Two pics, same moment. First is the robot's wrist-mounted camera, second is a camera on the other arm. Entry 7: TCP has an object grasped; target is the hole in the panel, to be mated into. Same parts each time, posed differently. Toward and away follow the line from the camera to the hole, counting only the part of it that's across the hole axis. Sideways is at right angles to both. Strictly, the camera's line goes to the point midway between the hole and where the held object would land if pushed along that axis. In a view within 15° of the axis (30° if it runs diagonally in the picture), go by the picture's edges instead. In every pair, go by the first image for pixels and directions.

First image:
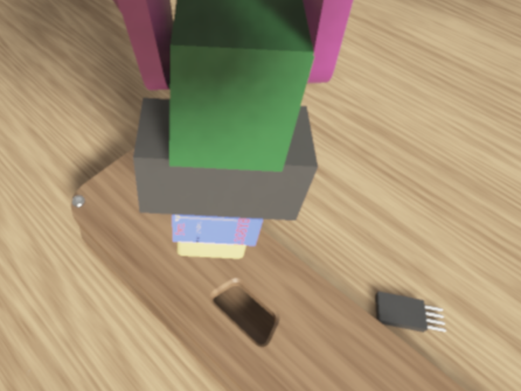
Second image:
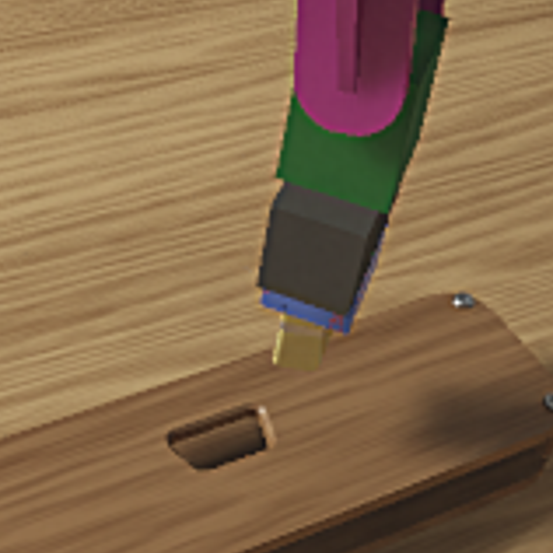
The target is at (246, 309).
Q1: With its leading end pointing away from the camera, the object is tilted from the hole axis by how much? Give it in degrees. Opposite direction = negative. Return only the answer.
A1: -2

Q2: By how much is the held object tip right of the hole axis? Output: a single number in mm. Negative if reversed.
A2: -15.0

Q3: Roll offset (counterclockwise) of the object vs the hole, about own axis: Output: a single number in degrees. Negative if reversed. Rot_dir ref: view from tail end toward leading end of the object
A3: +42

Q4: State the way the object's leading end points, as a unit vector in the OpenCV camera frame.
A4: [-0.03, 0.63, 0.77]

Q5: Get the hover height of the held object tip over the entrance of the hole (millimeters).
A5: 23.4 mm

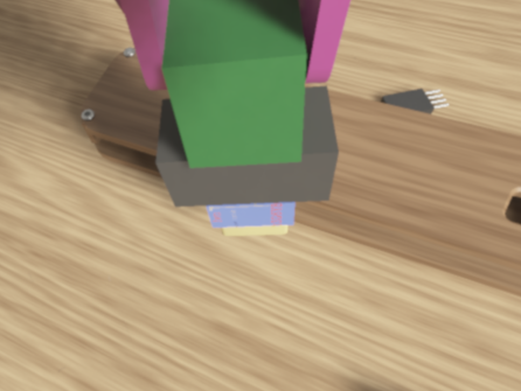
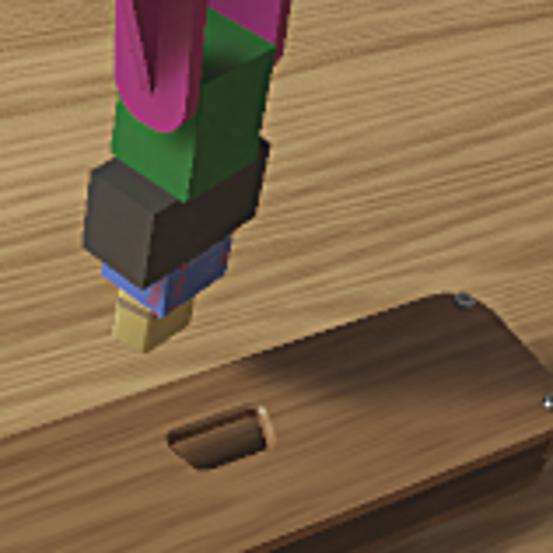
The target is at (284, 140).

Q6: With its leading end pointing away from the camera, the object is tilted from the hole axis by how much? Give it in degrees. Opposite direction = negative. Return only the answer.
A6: -1

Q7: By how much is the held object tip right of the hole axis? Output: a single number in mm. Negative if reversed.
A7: -7.1

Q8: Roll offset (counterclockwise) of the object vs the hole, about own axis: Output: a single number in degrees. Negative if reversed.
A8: +21

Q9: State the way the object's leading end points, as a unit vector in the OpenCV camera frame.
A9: [0.17, 0.54, 0.82]

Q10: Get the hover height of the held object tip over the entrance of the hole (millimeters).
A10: 1.6 mm

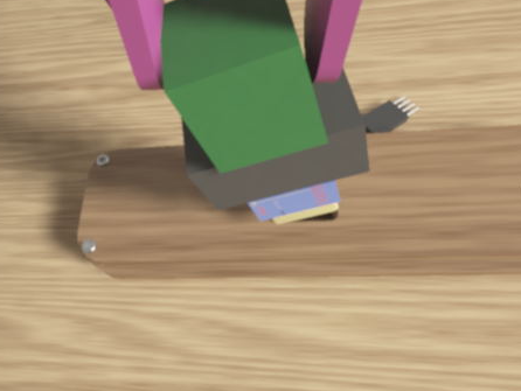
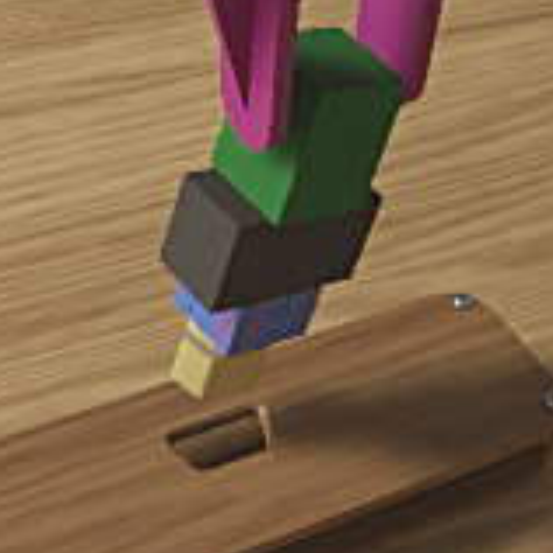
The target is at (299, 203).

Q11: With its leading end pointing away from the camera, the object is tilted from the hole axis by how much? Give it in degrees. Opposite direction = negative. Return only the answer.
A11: +5

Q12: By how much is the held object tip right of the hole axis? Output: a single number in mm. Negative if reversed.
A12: +0.9

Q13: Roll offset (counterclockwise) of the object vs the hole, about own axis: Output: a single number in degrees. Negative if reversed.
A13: +7

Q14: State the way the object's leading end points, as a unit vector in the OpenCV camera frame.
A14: [0.38, 0.46, 0.80]

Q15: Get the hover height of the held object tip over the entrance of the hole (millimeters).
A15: 12.5 mm

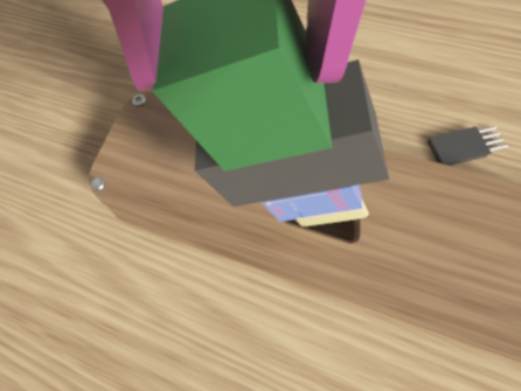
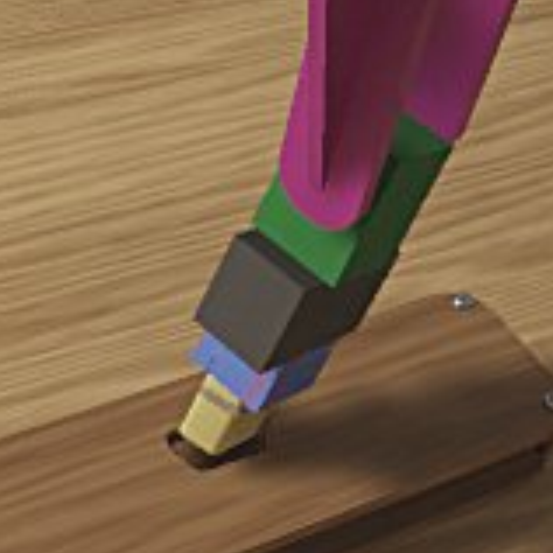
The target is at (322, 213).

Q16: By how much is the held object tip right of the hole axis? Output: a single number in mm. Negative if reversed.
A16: +2.0

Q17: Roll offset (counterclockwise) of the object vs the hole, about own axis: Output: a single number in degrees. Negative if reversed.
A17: +20

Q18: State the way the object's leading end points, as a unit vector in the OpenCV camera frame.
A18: [0.49, 0.47, 0.74]

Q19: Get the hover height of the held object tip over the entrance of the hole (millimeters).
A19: 4.2 mm

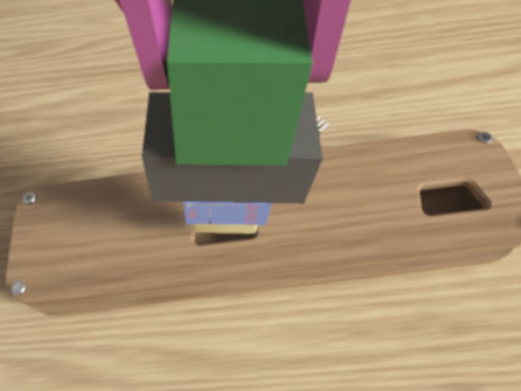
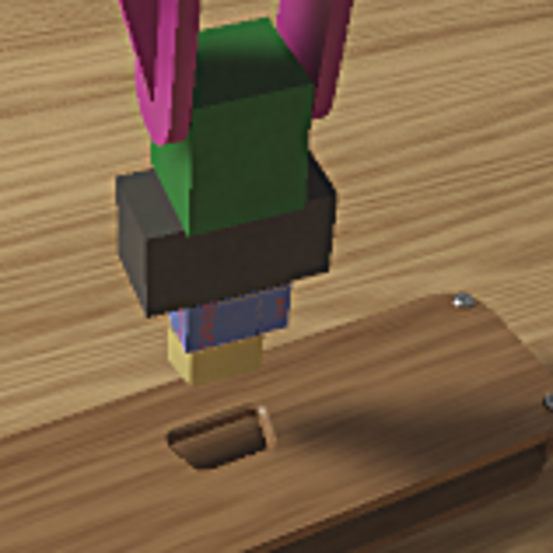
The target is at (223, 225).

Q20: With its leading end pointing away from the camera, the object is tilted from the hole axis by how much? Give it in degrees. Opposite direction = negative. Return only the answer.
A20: 0

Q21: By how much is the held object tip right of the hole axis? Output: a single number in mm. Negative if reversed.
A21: +0.5

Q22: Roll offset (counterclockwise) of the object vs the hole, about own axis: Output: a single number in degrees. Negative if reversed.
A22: -7

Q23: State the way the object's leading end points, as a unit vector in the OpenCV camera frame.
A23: [0.04, 0.53, 0.84]

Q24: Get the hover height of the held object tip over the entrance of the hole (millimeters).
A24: 18.1 mm
